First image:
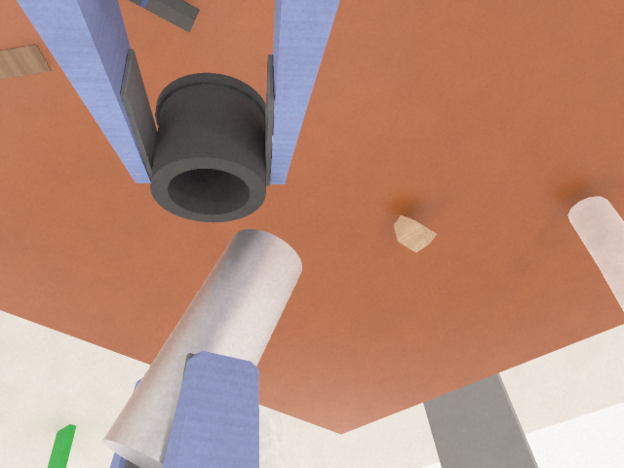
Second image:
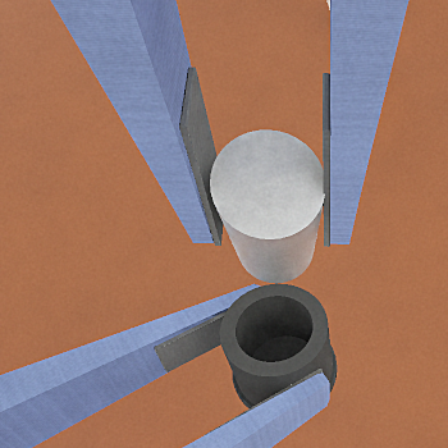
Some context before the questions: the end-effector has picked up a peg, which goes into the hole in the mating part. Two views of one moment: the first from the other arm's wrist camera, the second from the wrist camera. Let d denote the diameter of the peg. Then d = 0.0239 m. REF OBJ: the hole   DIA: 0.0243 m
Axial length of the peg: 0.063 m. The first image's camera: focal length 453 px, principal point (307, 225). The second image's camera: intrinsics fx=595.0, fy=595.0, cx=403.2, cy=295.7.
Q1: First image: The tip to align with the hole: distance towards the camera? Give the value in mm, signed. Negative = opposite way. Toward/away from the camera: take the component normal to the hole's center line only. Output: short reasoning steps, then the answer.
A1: The first image: tip at (266, 256), hole at (209, 193)
The second image: tip at (275, 245), hole at (274, 327)
Let g be the gap along the axis, d the offset away from the first image's camera, and s the offset to the right in the first image
s ≈ 17.6 mm
In the first image it looks 18.3 mm out along the axis: 0.82 g + 0.57 d - 0.04 s = 18.3
In the second image it looks 6.8 mm across the axis (right is positive): 0.97 d - 0.26 s = 6.8
Solving: g = 15.0 mm, d = 11.7 mm
=> 11.7
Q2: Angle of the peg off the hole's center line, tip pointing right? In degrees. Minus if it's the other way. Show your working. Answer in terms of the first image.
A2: Tip at (266, 256)
50 mm back along its center line: (181, 408)
If it were straight, that would be at (270, 431)
The difference has a component of 88.5 px left
At about 4.08 px/mm, that's 88.5 / 4.08 = 21.7 mm
Its back end leans asin(21.7 / 50) = 26° that way, so its tip points right
=> 26
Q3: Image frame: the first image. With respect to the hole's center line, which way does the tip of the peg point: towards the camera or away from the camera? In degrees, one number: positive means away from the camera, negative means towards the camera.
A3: 8
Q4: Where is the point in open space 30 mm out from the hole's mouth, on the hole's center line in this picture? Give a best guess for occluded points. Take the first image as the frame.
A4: (204, 286)
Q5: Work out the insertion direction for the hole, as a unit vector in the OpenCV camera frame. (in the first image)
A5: [-0.06, -0.86, 0.51]
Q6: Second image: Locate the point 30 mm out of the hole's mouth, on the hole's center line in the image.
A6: (260, 273)
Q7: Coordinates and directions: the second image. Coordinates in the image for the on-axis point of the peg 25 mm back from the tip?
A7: (273, 227)
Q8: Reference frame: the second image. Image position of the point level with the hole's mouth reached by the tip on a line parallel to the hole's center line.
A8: (281, 273)
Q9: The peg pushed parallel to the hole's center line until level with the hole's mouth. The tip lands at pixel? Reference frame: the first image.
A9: (265, 215)
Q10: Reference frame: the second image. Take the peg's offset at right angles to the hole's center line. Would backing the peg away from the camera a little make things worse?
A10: Yes
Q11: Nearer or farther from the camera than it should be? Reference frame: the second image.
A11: farther
